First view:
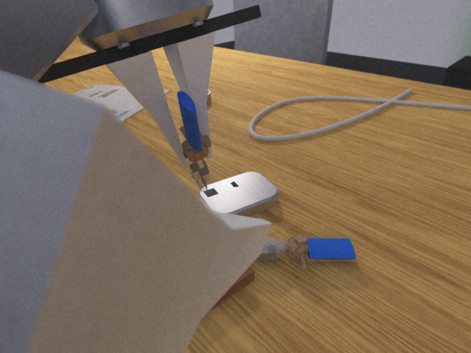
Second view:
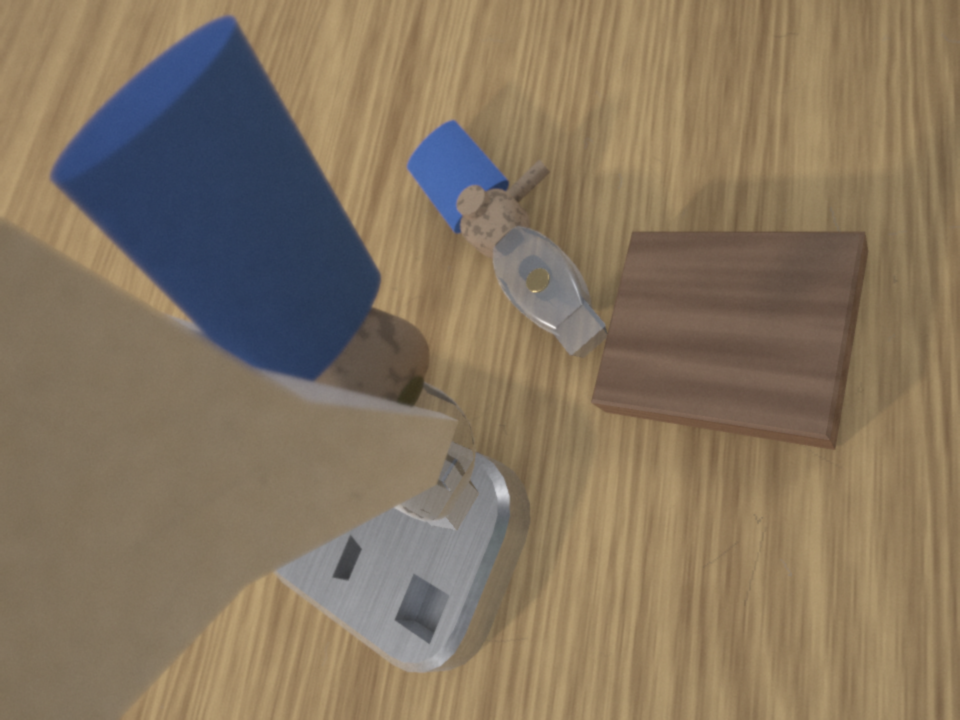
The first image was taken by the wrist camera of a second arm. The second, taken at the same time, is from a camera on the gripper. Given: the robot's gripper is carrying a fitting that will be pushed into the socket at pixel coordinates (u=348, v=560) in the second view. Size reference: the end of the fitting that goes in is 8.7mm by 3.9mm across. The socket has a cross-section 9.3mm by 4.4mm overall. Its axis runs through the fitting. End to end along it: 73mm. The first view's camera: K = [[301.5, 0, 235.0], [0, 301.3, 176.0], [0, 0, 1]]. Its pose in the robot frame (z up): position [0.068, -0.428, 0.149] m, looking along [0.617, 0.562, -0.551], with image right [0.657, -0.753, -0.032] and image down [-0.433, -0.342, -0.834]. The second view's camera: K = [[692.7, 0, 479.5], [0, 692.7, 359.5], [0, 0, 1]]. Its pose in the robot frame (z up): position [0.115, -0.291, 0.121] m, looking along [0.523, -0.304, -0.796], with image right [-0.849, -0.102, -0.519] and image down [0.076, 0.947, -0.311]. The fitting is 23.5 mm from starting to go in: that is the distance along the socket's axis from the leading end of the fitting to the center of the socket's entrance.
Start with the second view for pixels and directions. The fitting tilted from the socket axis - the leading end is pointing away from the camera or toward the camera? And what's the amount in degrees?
14° away

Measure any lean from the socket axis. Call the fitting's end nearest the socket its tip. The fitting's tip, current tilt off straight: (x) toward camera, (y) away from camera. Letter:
y

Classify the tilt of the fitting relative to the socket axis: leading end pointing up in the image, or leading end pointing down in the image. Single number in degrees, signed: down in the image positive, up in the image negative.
15

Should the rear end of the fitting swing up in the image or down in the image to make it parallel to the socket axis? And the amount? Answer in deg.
15° down

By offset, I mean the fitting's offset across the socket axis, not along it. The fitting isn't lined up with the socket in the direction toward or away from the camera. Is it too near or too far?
Too near

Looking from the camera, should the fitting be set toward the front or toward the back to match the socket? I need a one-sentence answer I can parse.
It should be set toward the back.
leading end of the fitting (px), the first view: [202, 187]
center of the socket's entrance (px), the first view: [234, 184]
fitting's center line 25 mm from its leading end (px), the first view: [198, 164]
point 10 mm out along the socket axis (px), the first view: [233, 174]
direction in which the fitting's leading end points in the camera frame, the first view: [0.02, 0.59, 0.81]
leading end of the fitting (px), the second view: [457, 506]
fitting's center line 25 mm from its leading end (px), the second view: [400, 430]
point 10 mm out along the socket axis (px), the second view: [313, 556]
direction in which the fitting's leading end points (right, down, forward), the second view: [0.25, 0.54, 0.81]
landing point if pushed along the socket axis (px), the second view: [530, 525]
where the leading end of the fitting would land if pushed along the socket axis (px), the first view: [205, 215]

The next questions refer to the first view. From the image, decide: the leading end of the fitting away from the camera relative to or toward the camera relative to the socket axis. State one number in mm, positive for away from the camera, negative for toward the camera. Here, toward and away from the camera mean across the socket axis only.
-34.9

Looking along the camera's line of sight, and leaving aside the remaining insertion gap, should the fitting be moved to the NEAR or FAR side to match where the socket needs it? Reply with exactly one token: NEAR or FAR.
FAR
